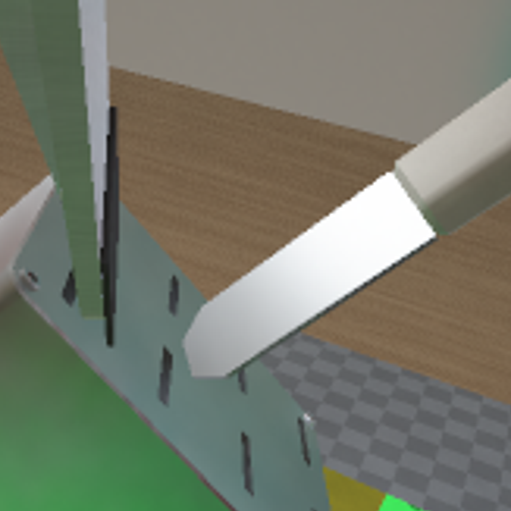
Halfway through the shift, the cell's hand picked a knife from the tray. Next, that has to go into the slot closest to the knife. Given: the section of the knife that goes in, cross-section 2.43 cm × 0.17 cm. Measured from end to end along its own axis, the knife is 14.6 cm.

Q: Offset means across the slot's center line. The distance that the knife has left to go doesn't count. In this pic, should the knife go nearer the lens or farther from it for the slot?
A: Farther
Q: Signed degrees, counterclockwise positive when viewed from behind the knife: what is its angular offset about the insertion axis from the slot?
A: +21
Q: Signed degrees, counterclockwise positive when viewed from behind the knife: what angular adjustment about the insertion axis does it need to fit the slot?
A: -21
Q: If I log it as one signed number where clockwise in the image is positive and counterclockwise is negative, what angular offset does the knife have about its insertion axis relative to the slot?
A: -21°
